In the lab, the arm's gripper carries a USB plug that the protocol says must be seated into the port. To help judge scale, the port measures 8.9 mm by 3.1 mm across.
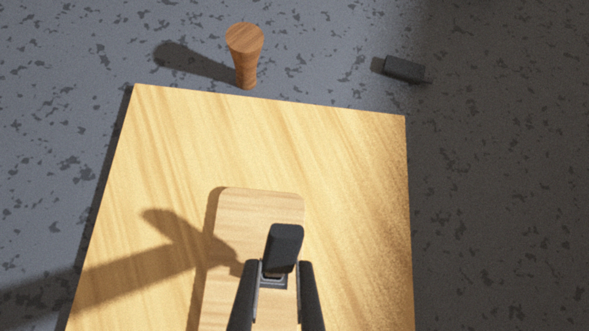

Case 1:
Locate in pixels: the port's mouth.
(272, 275)
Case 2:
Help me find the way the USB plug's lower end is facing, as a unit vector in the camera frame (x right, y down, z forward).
[-0.18, 0.70, 0.69]
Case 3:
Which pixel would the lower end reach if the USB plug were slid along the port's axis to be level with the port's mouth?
(274, 275)
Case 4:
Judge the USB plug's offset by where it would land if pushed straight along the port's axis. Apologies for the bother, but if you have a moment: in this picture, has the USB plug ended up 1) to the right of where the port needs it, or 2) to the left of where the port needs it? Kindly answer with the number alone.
1
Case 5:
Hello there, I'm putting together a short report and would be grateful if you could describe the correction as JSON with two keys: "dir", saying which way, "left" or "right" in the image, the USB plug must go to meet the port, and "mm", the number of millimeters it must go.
{"dir": "left", "mm": 1}
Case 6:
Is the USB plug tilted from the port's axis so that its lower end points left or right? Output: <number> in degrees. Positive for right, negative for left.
-5
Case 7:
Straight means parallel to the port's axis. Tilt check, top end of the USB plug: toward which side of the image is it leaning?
Right
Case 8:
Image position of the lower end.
(274, 274)
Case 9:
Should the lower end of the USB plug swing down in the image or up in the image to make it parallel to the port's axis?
Up
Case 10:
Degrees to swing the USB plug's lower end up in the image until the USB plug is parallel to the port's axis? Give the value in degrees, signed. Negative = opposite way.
24
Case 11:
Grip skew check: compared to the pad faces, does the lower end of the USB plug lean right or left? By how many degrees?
Left, 8°
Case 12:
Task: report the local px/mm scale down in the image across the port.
2.3
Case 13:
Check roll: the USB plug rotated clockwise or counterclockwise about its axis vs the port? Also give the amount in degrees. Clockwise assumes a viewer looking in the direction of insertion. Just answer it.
Counterclockwise, 4°
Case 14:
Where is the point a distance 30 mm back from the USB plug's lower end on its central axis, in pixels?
(286, 235)
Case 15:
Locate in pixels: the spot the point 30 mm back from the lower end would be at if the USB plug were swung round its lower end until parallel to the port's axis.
(279, 268)
